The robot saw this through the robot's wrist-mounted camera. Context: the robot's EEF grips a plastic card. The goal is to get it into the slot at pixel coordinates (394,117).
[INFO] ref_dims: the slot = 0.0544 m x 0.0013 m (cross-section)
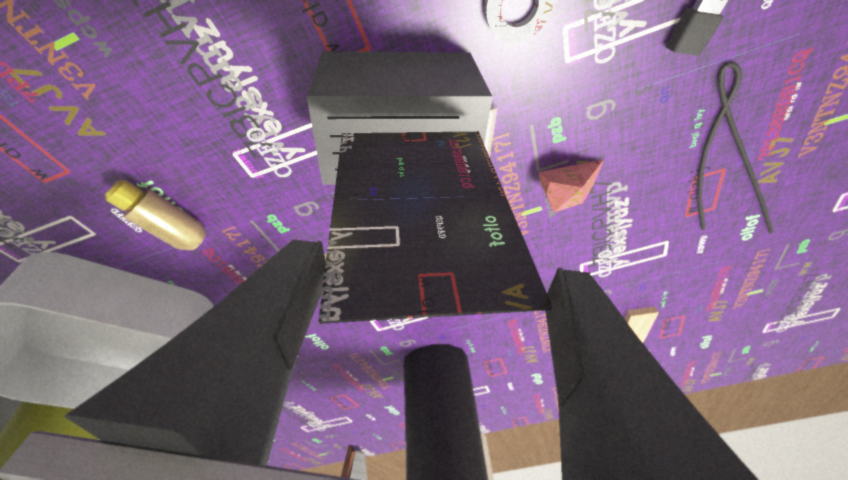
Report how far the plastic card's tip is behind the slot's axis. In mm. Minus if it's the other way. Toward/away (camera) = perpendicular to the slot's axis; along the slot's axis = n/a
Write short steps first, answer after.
Tip at x=411, y=132, slot at x=394, y=117
Gap along the axis ≈ 10.9 mm
Pushed straight in, it lands at x=409, y=119
Its miss has a component of 3.4 px away from the viewer
Scale that way ≈ 2.27 px/mm
Offset = 3.4 / 2.27 = 1.5 mm
Answer: 1.5

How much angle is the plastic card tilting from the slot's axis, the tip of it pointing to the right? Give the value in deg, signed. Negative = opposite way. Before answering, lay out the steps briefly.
Tip at x=411, y=132
50 mm back along its center line: x=423, y=214
If it were straight, that would be at x=420, y=215
The difference has a component of 3.0 px to the right
At about 3.35 px/mm, that's 3.0 / 3.35 = 0.9 mm
Its tail end leans asin(0.9 / 50) = 1° that way, so its tip points to the left
Answer: -1

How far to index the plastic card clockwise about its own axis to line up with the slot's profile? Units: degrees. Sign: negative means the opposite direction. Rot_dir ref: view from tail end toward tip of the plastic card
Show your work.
Across its tip, its midline runs from x=345, y=133 to x=475, y=132
Matched to the slot, that would run from x=345, y=133 to x=475, y=132
So it's rolled about 0°
Answer: 0

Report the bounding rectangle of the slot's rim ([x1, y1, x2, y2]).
[329, 116, 457, 119]

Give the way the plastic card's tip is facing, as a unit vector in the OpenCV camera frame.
[-0.09, -0.68, 0.72]

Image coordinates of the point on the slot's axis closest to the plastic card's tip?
x=394, y=130

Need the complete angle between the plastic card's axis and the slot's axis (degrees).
1
